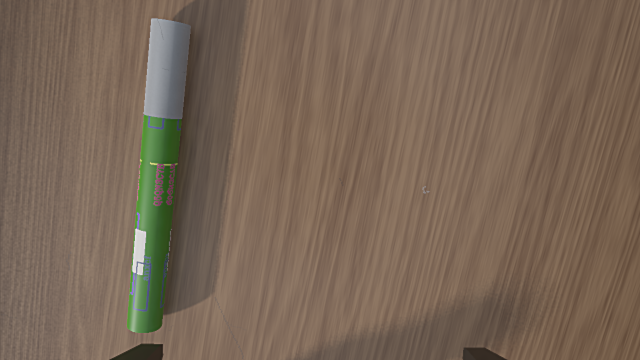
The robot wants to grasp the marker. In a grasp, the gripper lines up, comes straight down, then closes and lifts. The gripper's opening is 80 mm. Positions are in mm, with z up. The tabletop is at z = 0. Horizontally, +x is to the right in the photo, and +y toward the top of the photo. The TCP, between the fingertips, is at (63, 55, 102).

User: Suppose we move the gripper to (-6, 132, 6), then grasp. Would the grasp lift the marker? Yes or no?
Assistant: Yes

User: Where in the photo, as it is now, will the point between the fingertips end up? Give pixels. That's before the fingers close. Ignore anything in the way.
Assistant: (158, 72)

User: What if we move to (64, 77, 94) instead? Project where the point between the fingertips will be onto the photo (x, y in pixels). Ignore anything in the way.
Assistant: (317, 262)
